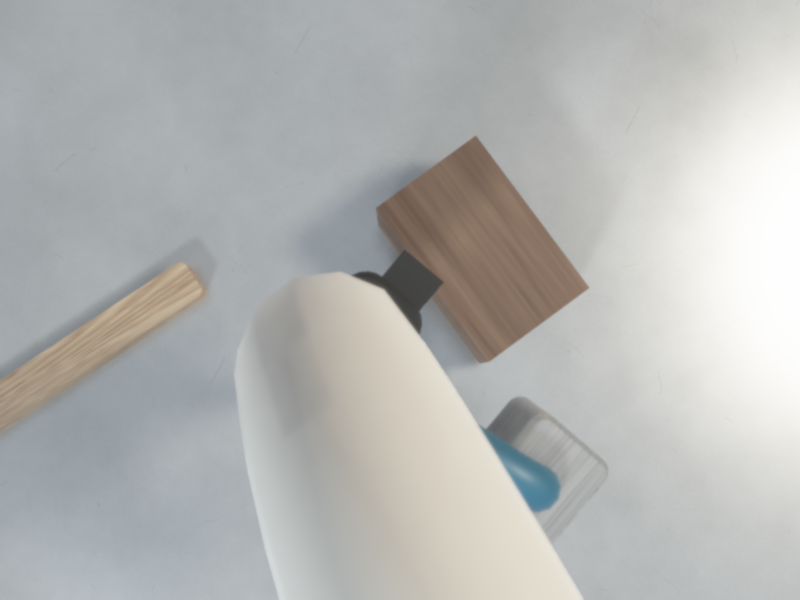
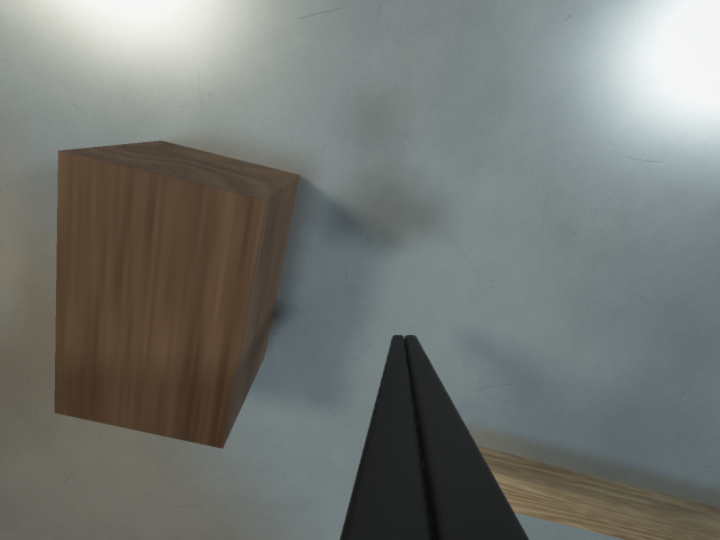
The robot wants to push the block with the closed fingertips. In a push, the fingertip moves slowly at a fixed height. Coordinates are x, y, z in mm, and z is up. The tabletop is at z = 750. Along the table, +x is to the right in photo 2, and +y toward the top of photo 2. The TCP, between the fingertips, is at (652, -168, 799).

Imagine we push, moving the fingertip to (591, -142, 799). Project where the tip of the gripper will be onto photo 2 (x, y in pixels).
(191, 256)

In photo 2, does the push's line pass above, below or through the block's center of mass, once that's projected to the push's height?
Above it

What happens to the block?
It slides, and turns counterclockwise by about 25° (seen from above).

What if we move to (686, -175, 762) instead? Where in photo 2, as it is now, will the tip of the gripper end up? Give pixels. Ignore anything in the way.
(484, 311)

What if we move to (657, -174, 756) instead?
(407, 301)

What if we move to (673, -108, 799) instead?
(494, 128)

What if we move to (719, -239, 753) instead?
(540, 434)

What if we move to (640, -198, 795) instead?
(364, 413)

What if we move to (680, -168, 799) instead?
(498, 342)

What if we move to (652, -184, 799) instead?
(402, 384)

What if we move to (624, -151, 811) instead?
(303, 303)
